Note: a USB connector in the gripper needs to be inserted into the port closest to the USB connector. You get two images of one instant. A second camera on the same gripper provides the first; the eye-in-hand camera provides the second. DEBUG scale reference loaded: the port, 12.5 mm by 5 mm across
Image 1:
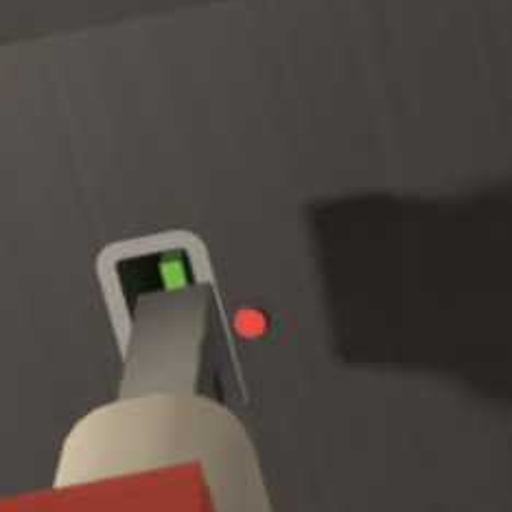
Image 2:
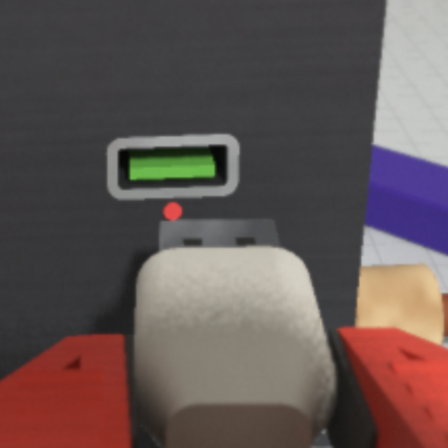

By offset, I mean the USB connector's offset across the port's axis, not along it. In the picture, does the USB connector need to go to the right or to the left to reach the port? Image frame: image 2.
It needs to go to the left.

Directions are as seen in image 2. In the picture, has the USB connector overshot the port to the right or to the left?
It has overshot to the right.

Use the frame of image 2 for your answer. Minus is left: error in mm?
3 mm

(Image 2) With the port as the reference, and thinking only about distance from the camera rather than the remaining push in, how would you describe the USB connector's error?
Further from the camera than the target

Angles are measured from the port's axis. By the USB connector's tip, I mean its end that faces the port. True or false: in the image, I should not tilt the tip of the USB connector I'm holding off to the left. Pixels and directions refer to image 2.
False

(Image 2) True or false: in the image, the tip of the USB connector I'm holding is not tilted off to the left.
True
